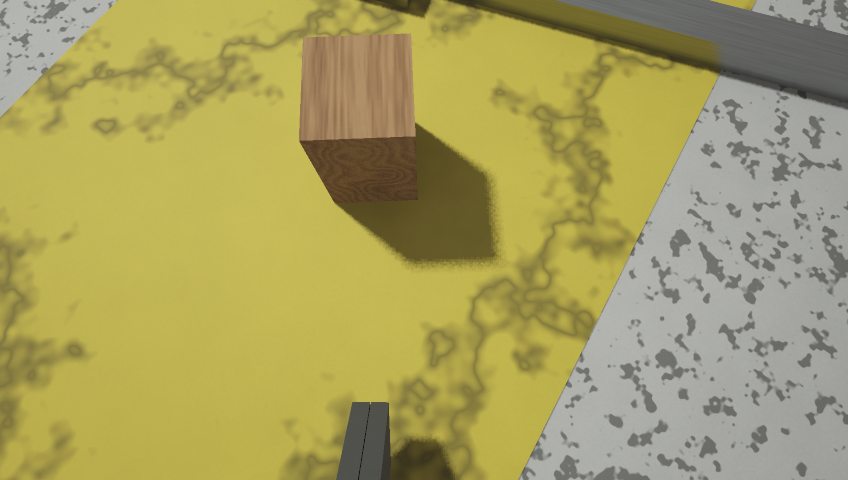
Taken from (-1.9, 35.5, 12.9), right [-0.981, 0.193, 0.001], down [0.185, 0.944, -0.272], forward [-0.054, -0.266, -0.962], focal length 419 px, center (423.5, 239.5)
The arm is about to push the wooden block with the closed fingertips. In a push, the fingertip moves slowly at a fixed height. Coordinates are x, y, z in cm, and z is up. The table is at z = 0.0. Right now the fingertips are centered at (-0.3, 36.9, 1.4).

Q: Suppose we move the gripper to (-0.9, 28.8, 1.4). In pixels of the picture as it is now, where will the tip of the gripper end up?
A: (349, 143)

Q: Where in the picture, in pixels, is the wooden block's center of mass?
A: (367, 129)

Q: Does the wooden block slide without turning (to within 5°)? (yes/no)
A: no
